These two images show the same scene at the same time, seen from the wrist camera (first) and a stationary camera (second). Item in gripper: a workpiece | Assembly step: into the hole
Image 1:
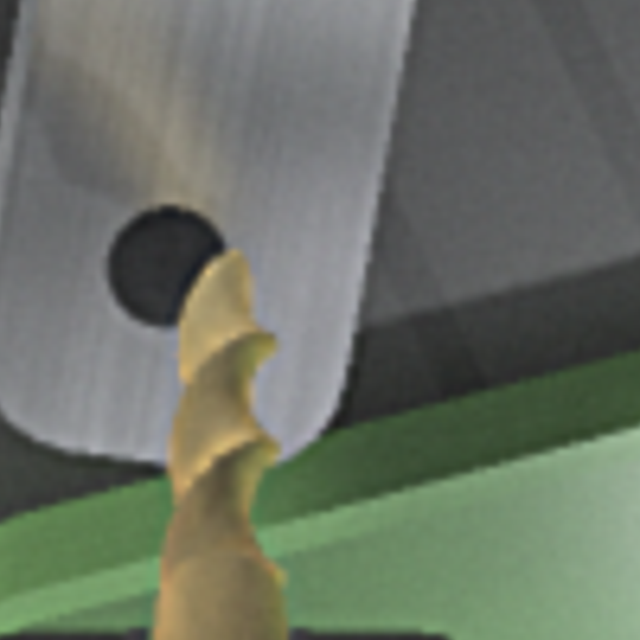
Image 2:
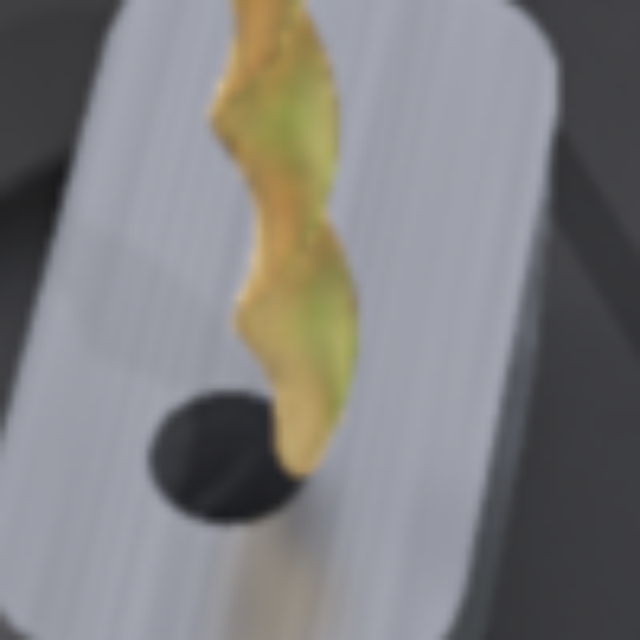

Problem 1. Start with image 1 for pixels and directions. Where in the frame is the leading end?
[229, 297]
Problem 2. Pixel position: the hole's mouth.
[167, 267]
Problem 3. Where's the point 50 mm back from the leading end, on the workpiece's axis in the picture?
[221, 622]
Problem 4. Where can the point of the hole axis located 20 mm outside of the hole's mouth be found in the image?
[185, 369]
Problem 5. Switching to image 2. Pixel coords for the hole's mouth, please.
[229, 457]
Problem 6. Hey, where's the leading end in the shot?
[306, 422]
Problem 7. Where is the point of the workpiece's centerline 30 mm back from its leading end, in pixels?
[270, 86]
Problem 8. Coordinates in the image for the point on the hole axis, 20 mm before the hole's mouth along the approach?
[236, 241]
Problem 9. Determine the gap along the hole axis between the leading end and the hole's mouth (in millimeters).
4 mm
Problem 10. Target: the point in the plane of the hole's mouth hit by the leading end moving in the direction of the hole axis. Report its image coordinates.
[303, 469]
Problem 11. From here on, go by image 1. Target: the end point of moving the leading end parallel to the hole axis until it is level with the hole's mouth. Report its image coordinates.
[224, 276]
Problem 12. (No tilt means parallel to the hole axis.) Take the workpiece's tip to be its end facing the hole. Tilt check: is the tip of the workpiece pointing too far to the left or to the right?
right
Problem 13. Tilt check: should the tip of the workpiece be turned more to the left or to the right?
left
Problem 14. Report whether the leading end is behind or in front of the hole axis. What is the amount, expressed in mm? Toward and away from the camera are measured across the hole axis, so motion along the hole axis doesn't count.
Behind, 2 mm
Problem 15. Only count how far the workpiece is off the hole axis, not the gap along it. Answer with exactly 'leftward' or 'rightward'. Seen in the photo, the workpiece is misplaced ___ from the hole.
rightward
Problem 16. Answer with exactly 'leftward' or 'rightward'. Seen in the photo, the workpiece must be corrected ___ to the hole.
leftward
